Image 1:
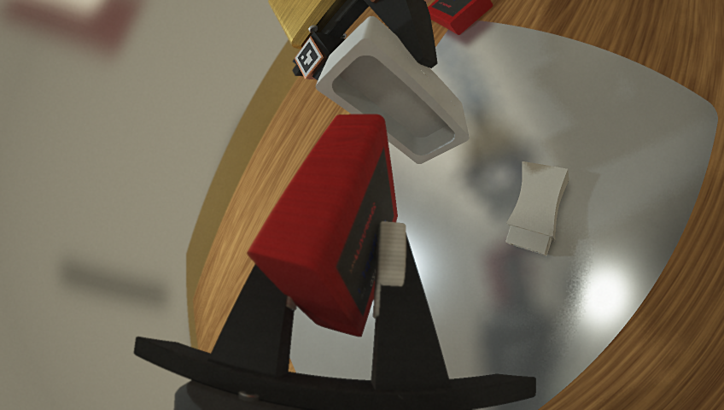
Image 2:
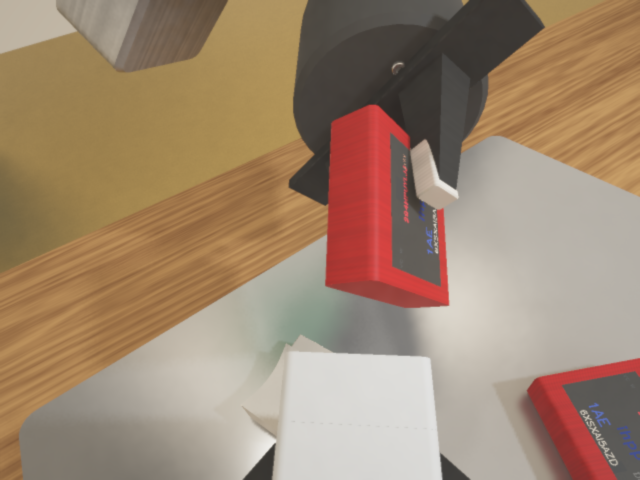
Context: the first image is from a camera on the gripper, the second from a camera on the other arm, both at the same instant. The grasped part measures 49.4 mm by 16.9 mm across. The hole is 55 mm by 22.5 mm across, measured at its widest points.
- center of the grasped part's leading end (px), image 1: [370, 173]
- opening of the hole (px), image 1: [398, 111]
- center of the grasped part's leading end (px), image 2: [393, 296]
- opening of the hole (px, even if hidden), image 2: [352, 383]
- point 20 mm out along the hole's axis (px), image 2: [353, 313]
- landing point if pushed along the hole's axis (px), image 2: [398, 385]
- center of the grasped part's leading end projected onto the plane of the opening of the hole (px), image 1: [376, 126]
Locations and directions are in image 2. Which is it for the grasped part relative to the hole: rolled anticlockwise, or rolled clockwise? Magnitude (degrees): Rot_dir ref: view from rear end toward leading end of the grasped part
clockwise, 36.0°
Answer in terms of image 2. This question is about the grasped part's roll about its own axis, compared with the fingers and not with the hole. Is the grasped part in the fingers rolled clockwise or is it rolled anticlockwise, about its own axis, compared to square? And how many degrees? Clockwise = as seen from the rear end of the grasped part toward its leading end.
anticlockwise, 13.5°
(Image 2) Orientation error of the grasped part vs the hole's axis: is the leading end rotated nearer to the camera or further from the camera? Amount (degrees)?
further, 13.4°
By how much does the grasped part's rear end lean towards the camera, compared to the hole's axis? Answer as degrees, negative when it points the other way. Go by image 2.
13.4
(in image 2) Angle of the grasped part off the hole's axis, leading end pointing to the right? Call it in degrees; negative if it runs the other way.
-1.3
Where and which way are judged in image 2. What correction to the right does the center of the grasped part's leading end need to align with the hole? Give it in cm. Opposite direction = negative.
-1.23
